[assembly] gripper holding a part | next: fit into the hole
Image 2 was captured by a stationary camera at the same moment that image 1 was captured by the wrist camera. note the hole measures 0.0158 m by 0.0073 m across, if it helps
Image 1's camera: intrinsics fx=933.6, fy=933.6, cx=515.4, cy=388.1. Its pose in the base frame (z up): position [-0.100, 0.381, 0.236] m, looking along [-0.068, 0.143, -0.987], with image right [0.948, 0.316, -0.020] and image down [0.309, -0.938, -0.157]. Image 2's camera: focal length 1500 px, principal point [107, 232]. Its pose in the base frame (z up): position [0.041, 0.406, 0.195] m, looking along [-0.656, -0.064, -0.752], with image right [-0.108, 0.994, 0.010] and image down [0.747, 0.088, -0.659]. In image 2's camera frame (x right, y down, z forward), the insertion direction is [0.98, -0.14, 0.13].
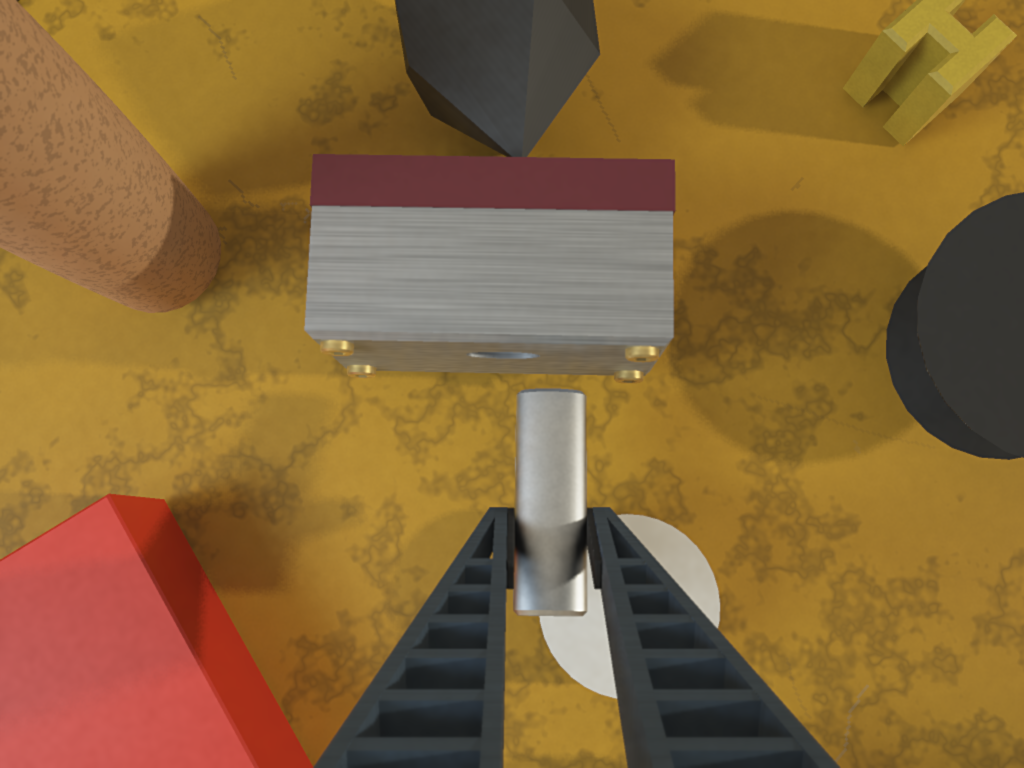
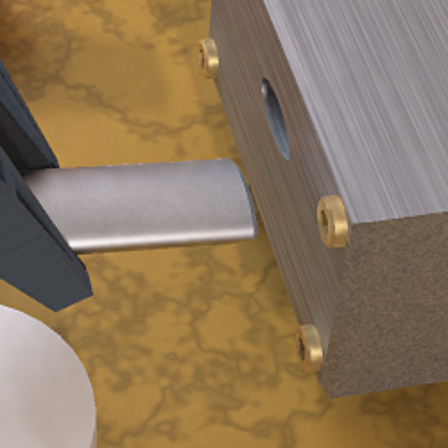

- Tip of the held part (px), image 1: [551, 391]
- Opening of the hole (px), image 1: [503, 355]
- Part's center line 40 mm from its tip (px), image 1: [550, 578]
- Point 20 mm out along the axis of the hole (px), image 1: [500, 448]
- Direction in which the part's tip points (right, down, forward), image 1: [0.01, -0.96, 0.27]
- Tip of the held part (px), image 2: [245, 199]
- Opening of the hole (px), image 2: [275, 117]
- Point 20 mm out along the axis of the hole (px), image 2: [141, 135]
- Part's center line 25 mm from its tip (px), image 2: [75, 210]
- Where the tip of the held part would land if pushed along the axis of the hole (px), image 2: [290, 193]
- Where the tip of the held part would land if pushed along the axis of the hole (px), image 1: [551, 360]
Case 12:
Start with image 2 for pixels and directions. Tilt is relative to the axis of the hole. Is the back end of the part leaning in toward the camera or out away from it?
toward
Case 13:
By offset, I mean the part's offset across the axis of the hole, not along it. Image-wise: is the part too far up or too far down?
Too far down
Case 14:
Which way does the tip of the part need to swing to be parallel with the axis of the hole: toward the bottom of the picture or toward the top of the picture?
Up
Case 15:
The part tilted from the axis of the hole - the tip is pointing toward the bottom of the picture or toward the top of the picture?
Down
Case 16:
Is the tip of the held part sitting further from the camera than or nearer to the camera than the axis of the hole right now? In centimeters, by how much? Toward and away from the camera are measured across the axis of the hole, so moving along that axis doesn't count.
Nearer, 0.34 cm
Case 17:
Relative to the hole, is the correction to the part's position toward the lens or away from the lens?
Away from the lens
